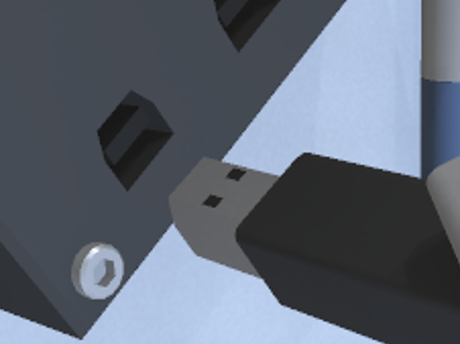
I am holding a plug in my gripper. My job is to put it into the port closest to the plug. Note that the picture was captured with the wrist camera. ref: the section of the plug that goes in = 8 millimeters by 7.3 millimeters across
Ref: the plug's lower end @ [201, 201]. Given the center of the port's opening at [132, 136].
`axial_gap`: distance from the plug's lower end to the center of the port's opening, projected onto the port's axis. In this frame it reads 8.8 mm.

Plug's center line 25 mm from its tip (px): [406, 263]
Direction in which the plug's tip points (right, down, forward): [-0.46, -0.19, 0.87]
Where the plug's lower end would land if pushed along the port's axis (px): [141, 188]
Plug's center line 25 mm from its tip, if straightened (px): [420, 247]
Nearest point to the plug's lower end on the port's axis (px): [193, 146]

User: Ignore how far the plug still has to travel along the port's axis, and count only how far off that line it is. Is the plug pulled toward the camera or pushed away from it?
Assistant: pushed

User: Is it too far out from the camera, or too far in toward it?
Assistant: Too far out from the camera, 2.5 mm.

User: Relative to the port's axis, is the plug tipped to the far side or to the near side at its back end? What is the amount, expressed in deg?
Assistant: Near side, 3 degrees

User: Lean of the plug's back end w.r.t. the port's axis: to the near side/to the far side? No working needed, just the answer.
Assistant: Near side

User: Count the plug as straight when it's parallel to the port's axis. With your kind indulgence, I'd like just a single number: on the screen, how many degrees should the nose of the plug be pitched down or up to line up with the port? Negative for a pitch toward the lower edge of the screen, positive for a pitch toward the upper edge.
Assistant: -3°

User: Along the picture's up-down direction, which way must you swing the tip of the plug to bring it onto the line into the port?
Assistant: Downward
